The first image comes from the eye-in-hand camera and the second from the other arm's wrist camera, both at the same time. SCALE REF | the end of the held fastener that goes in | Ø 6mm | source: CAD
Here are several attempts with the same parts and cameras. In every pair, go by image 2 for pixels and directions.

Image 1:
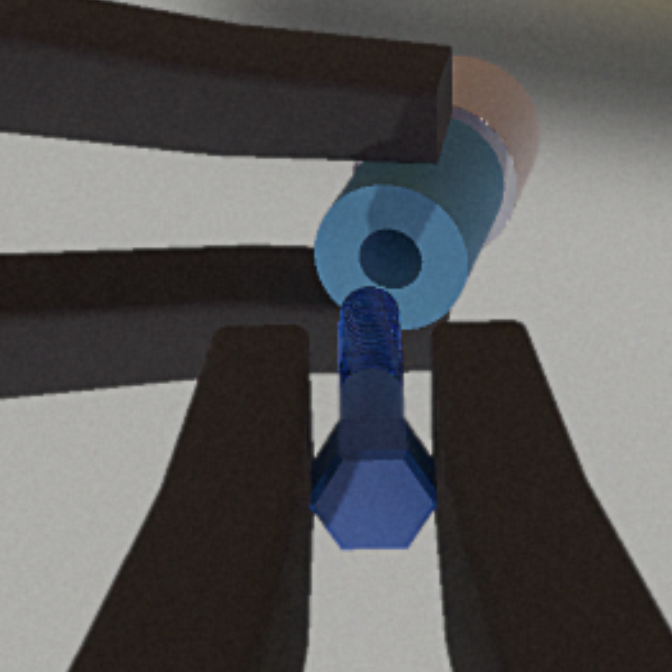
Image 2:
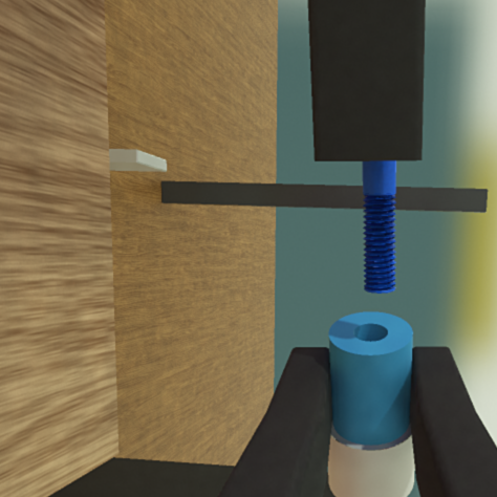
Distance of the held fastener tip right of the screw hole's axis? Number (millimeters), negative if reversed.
1.7
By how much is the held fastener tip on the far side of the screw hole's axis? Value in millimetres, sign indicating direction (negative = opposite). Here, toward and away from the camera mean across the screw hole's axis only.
0.0
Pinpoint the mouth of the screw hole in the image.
(370, 332)

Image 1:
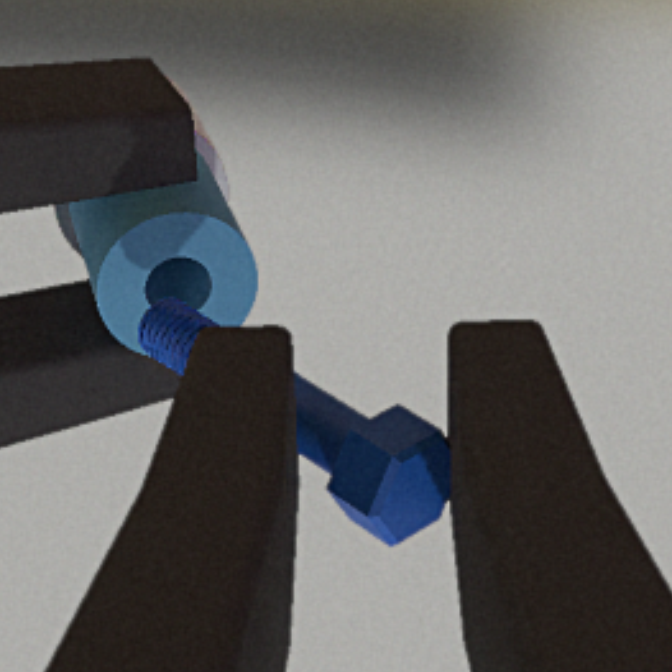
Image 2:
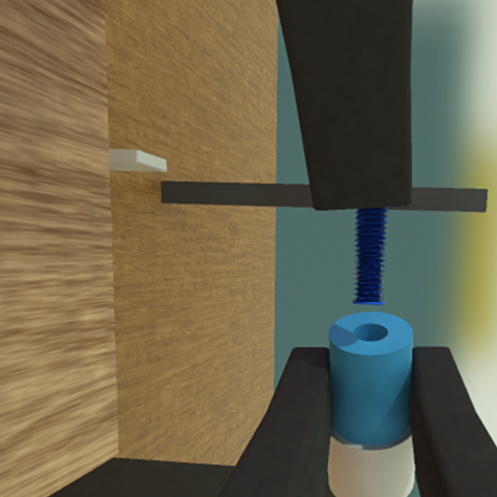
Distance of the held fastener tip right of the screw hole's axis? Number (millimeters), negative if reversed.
-0.5
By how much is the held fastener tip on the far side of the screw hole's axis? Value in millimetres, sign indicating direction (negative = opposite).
-3.0
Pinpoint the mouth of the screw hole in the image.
(370, 332)

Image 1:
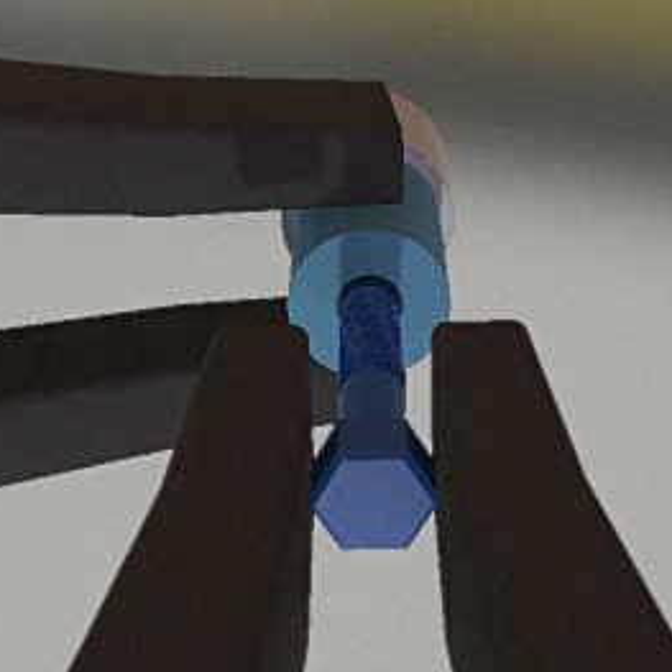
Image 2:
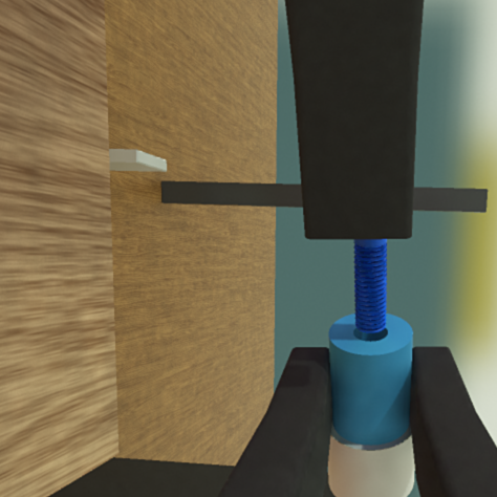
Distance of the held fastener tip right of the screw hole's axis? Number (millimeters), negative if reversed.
0.0
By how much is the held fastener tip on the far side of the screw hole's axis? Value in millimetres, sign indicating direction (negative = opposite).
0.0
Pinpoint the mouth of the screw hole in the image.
(370, 332)

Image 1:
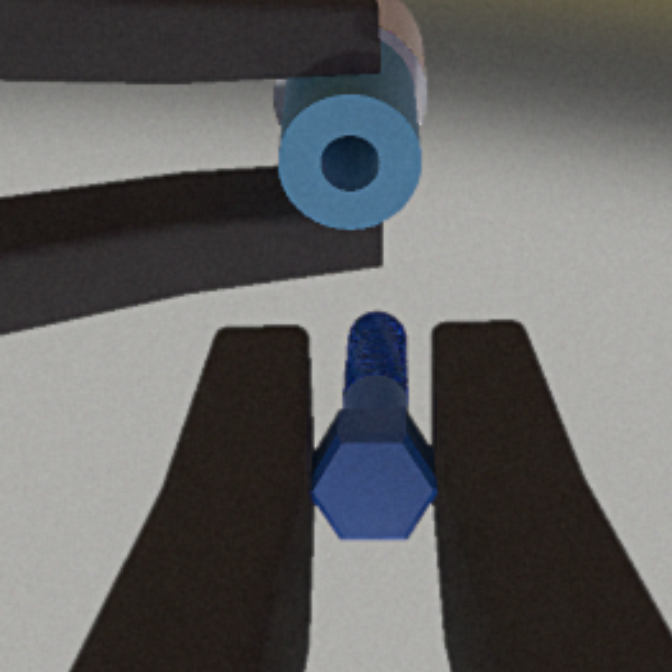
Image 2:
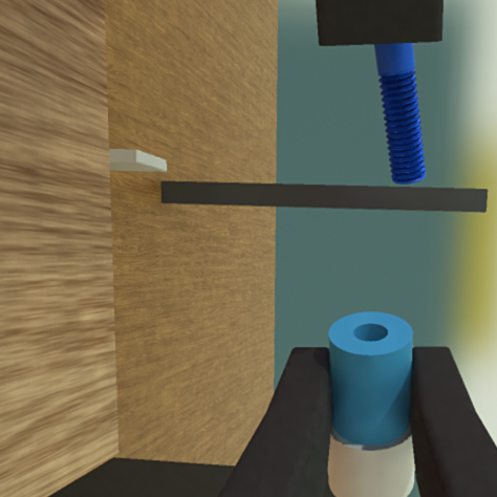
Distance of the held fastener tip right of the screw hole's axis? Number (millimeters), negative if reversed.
6.5
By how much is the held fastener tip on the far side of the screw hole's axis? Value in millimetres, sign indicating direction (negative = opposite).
2.7
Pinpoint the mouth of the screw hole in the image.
(370, 332)

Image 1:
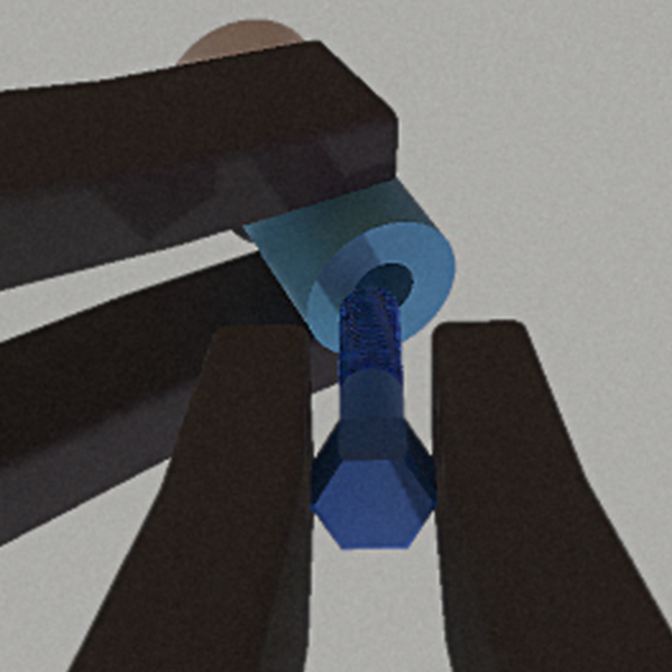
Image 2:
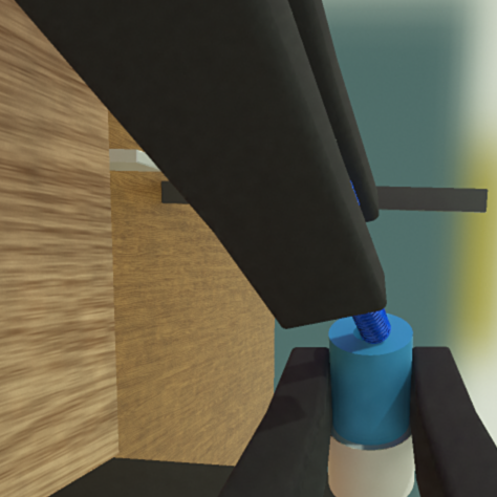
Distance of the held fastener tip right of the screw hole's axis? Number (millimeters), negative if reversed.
1.0
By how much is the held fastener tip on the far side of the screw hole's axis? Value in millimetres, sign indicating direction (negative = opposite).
-2.0
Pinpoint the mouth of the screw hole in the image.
(370, 332)

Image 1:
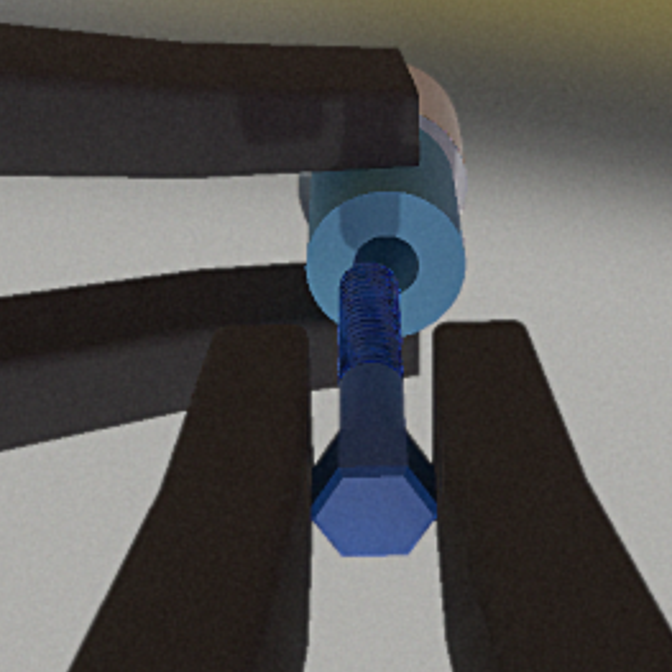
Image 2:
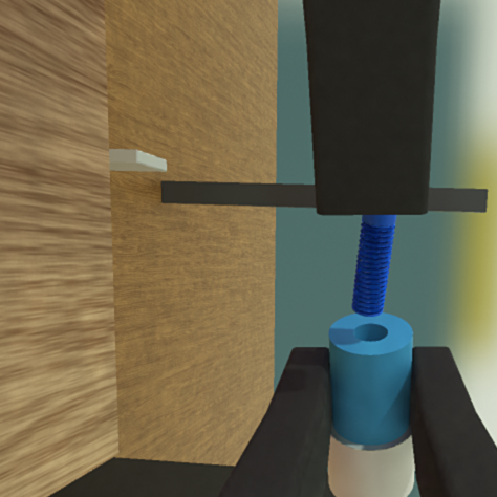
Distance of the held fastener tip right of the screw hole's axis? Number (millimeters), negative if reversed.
-0.6
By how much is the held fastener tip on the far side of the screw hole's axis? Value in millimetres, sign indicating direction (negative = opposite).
-1.8
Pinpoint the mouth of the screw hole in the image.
(370, 332)
